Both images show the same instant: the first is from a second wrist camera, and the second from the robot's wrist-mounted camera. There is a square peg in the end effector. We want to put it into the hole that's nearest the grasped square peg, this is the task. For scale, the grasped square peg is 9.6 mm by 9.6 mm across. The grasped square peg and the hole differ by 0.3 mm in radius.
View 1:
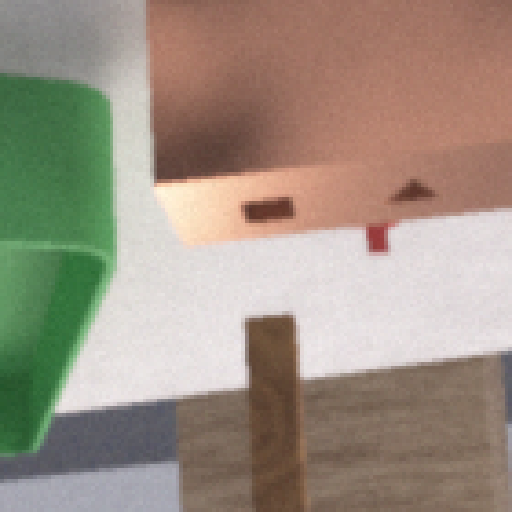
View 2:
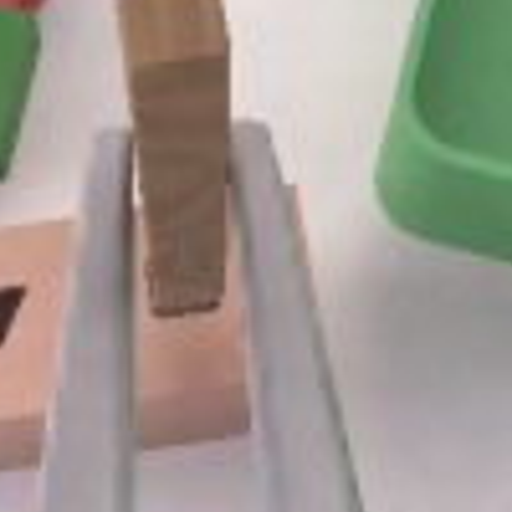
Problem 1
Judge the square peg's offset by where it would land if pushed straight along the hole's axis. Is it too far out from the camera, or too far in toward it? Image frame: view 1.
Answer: Too far in toward the camera, 5.9 mm.

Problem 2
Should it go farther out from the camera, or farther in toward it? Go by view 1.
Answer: Farther out from the camera, 5.9 mm.

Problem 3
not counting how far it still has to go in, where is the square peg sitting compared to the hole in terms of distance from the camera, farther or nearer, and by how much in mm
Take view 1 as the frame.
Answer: nearer, 5.9 mm
